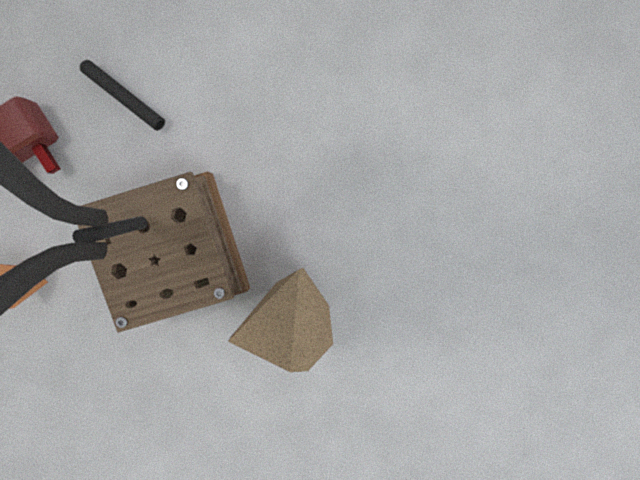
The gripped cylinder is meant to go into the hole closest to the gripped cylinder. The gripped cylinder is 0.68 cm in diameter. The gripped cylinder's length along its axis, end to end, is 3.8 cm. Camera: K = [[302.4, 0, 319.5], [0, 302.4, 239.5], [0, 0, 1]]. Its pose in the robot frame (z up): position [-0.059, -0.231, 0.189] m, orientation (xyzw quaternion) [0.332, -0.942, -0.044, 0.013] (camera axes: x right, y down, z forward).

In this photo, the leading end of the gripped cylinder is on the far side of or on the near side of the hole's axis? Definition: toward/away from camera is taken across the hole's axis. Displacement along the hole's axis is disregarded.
near side
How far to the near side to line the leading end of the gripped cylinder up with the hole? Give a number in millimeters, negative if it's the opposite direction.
-1.9
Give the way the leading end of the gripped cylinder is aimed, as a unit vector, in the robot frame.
[0.00, -0.17, -0.98]
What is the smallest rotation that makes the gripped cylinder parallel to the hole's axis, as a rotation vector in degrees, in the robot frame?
[10, 0, 0]
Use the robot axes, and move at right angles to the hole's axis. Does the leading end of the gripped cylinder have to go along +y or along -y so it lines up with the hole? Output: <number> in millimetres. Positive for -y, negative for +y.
-3.0
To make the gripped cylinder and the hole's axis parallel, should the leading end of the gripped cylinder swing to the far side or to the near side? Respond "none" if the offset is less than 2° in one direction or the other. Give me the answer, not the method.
far side
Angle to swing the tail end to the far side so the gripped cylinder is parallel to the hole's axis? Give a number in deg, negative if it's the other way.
-7
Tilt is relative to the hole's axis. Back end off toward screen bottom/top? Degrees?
Toward screen bottom, 7°
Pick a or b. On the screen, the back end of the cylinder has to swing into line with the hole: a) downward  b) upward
b
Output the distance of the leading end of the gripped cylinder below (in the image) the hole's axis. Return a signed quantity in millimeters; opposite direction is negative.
-2.3
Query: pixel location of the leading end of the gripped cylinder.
(142, 222)
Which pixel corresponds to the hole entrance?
(142, 226)
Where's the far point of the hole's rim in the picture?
(136, 226)
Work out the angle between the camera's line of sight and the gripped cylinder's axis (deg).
38°
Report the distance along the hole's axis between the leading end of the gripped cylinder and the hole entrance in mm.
3.0 mm
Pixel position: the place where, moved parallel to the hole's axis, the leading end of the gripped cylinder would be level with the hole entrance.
(145, 222)
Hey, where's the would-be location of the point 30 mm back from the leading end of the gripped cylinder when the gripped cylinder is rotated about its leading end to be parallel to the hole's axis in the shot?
(101, 224)
